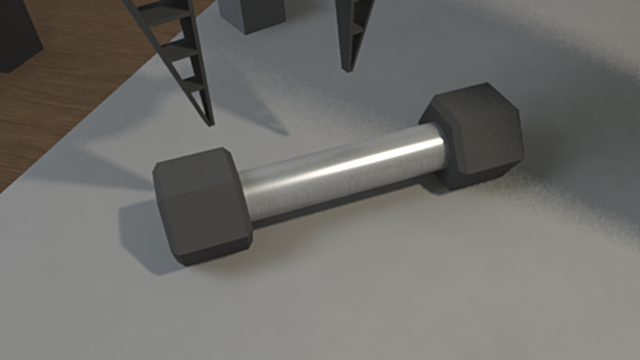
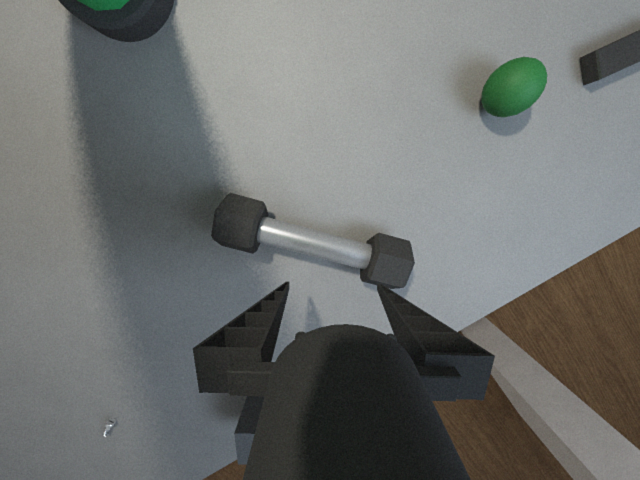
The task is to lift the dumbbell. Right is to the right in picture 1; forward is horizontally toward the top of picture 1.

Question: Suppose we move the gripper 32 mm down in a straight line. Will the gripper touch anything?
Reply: Yes
